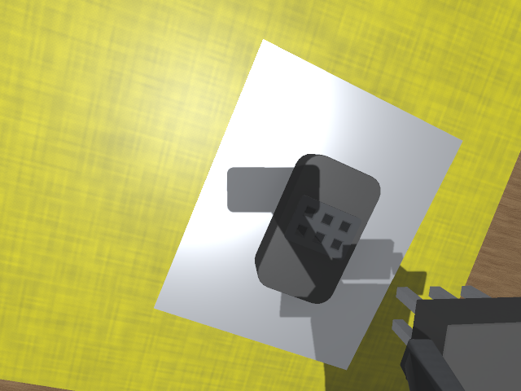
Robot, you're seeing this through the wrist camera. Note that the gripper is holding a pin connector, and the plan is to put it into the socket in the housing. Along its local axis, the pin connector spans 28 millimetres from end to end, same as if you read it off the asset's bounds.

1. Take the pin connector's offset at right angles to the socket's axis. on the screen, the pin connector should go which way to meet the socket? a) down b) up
b

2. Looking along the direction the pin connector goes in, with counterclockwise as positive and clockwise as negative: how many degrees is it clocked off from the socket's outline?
21°

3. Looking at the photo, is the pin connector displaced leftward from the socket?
No

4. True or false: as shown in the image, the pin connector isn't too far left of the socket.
True

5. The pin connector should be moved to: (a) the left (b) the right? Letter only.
a
